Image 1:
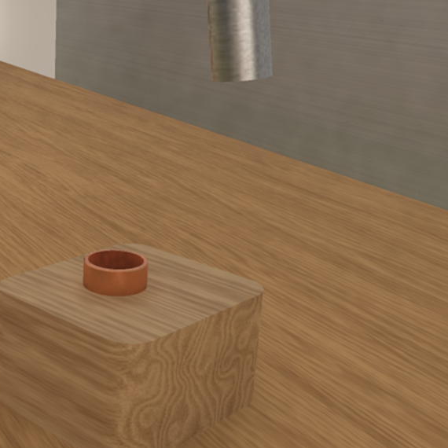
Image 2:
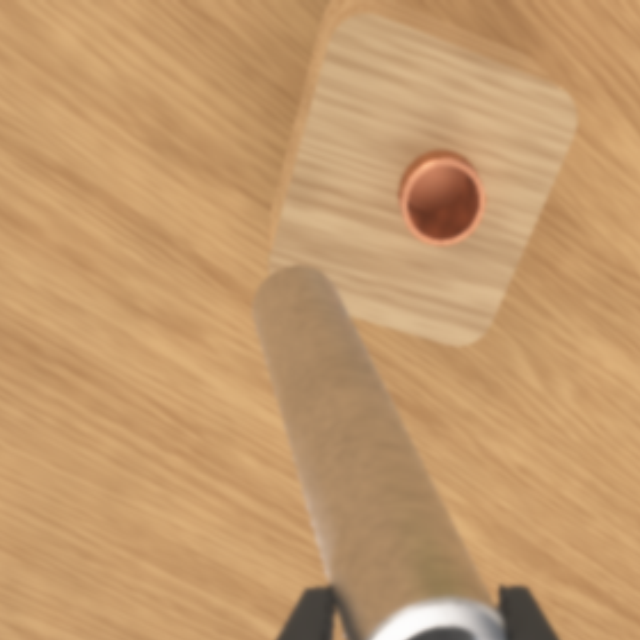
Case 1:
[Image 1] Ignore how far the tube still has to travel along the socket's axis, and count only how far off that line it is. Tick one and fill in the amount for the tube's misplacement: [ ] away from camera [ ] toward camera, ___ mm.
Toward camera, 15.3 mm
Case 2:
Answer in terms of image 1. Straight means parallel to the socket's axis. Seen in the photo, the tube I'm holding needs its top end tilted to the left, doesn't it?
No
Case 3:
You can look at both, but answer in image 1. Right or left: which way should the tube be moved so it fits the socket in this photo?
left
